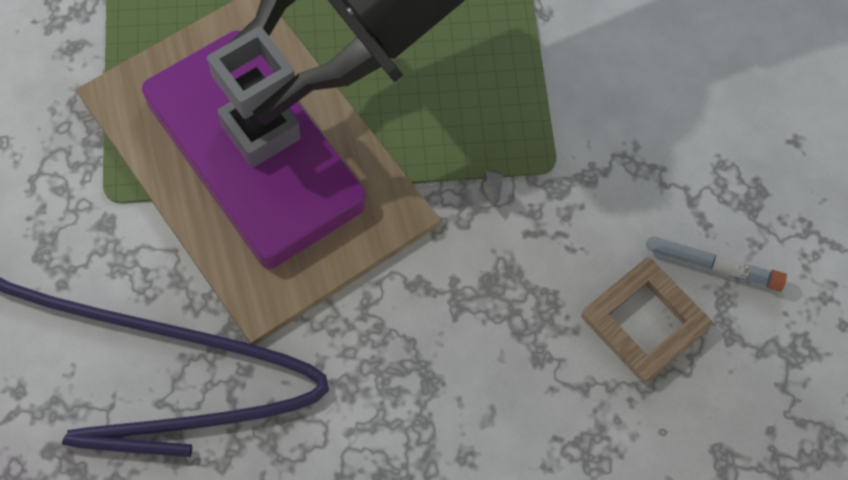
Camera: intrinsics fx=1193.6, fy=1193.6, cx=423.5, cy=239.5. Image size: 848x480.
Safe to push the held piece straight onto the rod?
Yes. It's lined up and straight, so slide it straight on.

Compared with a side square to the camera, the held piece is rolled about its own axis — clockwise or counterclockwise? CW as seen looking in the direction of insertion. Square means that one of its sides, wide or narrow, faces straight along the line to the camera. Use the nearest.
counterclockwise
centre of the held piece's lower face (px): [254, 81]
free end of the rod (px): [251, 86]
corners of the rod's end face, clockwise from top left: [229, 82], [256, 66], [274, 89], [246, 105]
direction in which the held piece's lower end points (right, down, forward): [-0.02, 0.39, 0.92]
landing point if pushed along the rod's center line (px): [254, 83]
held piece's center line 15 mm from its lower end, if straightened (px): [251, 65]
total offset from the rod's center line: 2.2 mm
